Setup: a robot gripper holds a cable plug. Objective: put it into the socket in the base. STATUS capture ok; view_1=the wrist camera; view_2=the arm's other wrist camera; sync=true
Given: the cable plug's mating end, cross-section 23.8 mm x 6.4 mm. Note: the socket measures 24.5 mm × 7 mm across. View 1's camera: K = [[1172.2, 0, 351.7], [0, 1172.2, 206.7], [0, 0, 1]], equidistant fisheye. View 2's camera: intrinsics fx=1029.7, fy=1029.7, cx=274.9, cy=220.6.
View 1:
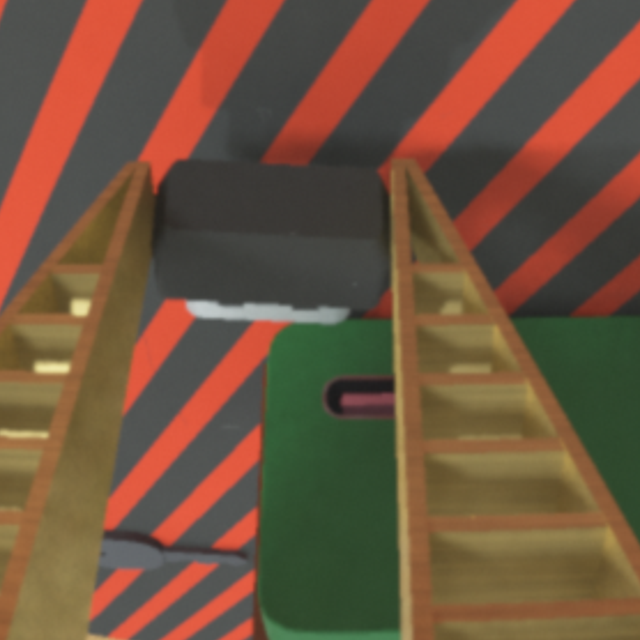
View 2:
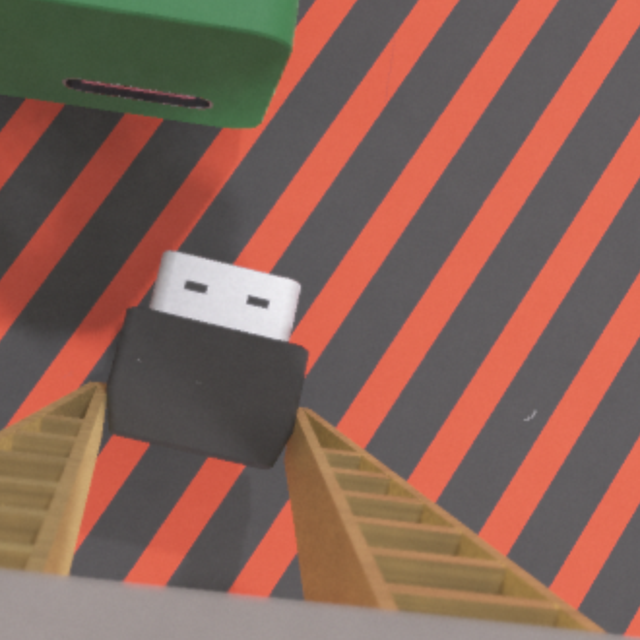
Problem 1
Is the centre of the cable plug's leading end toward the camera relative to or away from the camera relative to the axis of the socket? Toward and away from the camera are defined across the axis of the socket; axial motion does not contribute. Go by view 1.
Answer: away

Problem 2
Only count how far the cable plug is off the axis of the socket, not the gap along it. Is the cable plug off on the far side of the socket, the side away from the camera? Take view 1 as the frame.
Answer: Yes

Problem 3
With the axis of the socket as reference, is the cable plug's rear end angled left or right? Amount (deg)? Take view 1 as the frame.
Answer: right, 6 degrees

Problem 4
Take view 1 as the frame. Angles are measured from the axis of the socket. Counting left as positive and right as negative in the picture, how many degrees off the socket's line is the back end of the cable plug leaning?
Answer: -6°

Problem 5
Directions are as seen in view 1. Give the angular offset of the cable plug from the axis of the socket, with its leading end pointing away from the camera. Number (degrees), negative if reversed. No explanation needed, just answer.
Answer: 9

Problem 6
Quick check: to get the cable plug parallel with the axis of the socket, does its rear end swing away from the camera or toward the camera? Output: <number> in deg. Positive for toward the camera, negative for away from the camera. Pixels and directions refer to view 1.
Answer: -9
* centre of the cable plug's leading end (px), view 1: x=267, y=300
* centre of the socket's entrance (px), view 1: x=400, y=396
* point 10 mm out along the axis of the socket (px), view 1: x=401, y=366
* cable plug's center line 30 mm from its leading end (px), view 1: x=274, y=200
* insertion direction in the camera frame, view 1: [0.01, 0.61, 0.79]
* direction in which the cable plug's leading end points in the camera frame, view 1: [-0.09, 0.48, 0.87]
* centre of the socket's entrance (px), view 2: x=138, y=94
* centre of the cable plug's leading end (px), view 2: x=232, y=269
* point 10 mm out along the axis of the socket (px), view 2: x=129, y=151
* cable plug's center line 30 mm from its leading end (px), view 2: x=190, y=446
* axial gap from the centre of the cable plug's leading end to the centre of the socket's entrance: 27.4 mm
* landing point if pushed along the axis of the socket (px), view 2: x=252, y=113
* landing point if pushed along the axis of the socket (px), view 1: x=279, y=391
